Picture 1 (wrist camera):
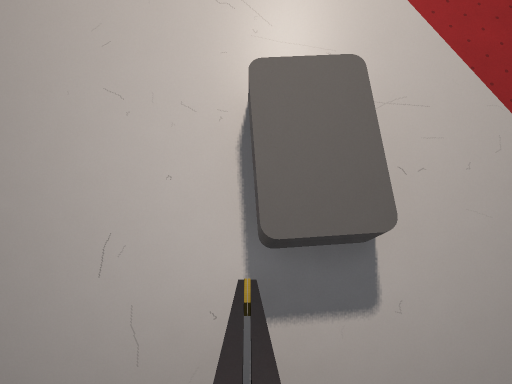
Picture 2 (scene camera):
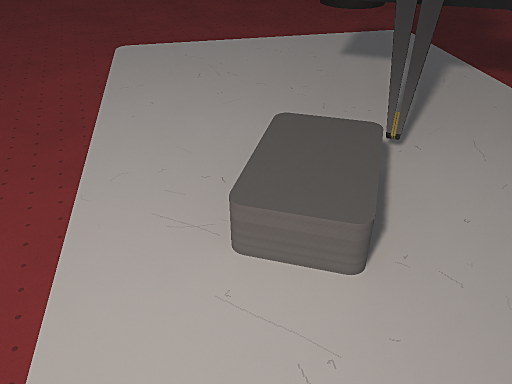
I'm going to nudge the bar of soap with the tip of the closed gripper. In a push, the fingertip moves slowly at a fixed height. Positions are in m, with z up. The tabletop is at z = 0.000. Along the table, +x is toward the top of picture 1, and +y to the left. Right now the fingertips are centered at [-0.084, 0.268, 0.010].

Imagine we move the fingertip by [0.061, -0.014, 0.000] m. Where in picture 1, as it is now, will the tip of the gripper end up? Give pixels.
[275, 155]

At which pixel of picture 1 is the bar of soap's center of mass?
[312, 149]

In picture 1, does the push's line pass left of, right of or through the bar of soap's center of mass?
Left of it

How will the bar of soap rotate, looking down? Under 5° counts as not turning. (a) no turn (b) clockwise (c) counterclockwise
b
